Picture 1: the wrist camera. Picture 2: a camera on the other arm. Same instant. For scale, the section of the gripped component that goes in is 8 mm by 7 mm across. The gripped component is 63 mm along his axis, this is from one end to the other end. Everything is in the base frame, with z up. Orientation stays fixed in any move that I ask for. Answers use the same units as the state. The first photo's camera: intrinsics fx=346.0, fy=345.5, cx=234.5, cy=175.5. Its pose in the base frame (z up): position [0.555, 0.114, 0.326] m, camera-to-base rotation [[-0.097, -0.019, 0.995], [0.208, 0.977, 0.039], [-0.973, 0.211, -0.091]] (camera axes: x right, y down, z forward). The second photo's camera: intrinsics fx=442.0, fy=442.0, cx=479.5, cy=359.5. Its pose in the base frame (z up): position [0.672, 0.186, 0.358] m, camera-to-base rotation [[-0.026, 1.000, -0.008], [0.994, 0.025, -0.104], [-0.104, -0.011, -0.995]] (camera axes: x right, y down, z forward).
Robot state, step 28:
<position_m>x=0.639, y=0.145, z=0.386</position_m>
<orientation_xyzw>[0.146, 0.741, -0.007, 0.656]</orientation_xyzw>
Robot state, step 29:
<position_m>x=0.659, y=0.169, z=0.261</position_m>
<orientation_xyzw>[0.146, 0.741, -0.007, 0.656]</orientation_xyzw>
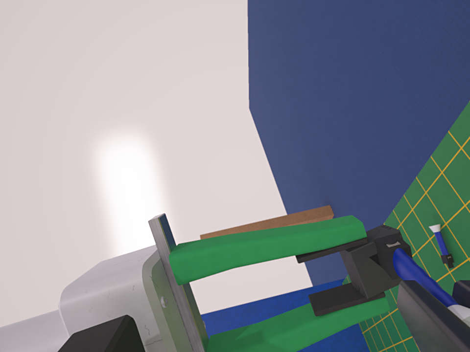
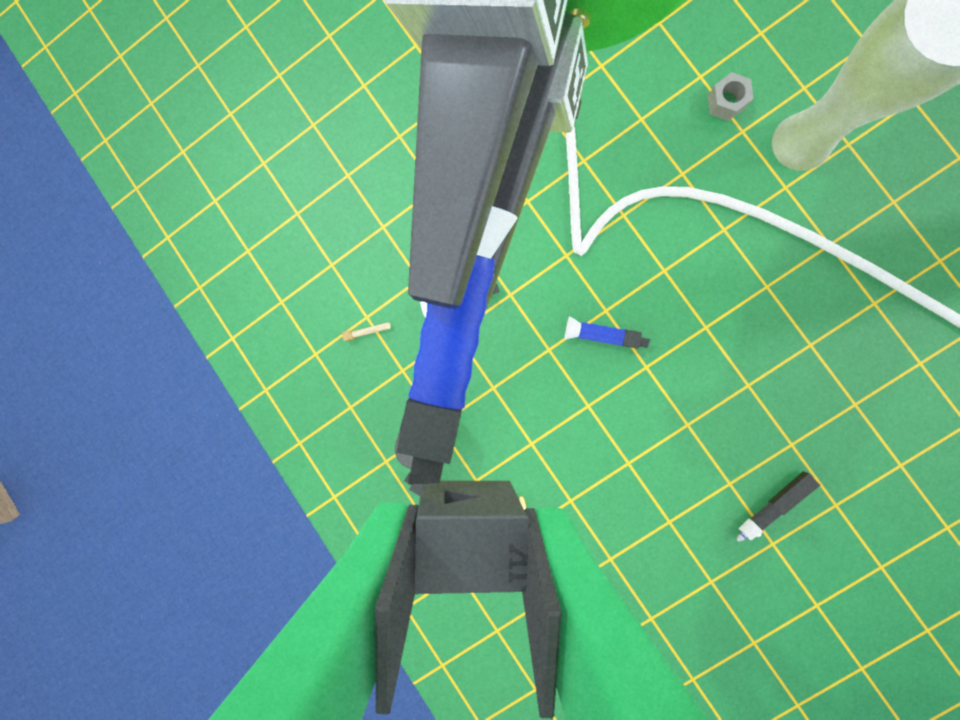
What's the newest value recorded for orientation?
[0.146, 0.741, -0.007, 0.656]
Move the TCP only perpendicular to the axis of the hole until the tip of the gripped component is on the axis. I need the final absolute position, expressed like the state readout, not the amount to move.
x=0.659, y=0.178, z=0.261
